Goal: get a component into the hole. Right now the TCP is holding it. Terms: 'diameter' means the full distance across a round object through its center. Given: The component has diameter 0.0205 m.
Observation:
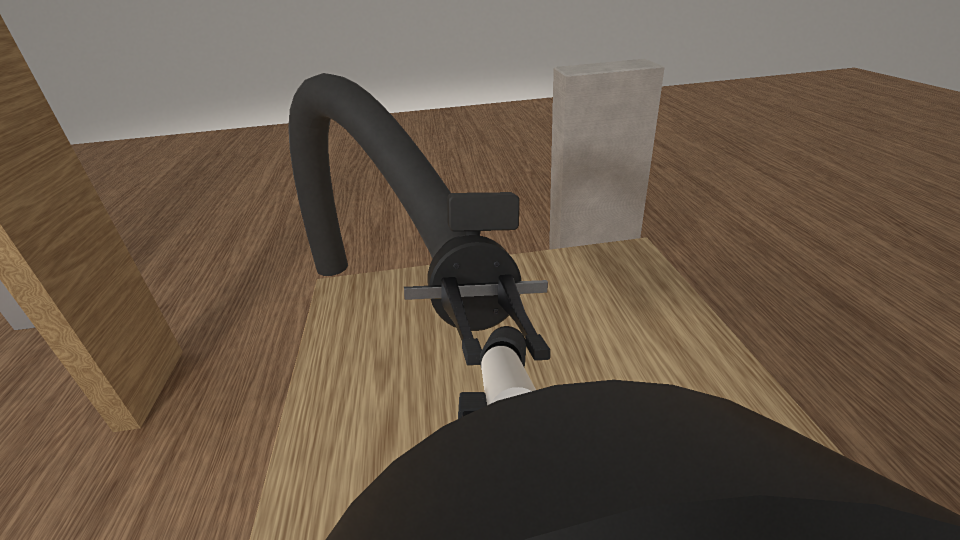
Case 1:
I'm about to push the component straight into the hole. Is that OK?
Not yet. Swing the component's tail end 7.6° left, pivoting on its tip. Then slide it straight in.
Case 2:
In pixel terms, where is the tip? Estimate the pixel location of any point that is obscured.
(500, 364)
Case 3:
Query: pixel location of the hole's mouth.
(502, 360)
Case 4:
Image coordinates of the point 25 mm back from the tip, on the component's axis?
(504, 376)
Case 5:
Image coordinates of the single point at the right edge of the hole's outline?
(521, 360)
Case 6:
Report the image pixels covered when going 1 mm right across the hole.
1.8
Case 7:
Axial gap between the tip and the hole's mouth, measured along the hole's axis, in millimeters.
Can't tell exactly when looking along the axis: about 6 to 33 mm. A side view would help.
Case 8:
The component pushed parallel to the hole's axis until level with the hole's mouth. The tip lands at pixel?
(502, 360)
